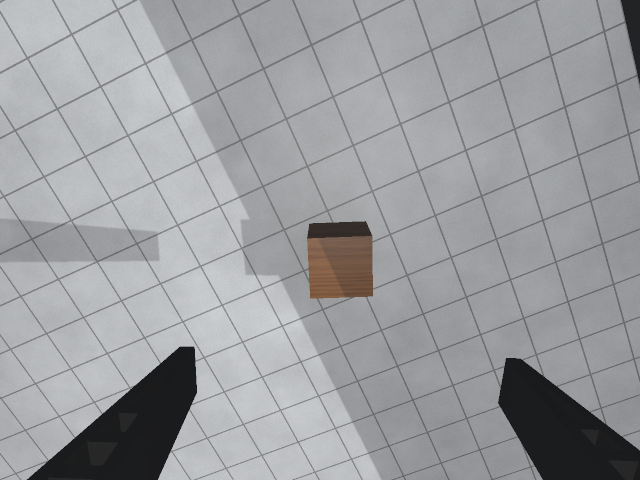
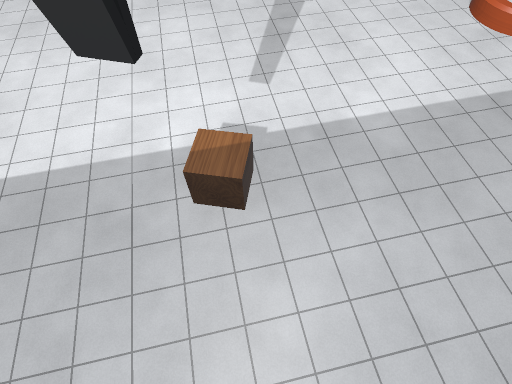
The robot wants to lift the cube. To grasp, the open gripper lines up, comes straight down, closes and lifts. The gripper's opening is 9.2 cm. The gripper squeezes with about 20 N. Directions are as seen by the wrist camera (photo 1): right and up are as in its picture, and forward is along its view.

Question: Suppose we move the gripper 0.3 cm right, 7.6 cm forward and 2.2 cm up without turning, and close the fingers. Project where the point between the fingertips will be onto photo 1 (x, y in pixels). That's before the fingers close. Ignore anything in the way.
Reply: [344, 278]

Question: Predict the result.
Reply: The fingers miss it, and close on air.

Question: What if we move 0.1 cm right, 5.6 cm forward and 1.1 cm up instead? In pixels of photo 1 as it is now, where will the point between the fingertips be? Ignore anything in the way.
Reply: [342, 307]

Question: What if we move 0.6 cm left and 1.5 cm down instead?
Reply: [327, 426]
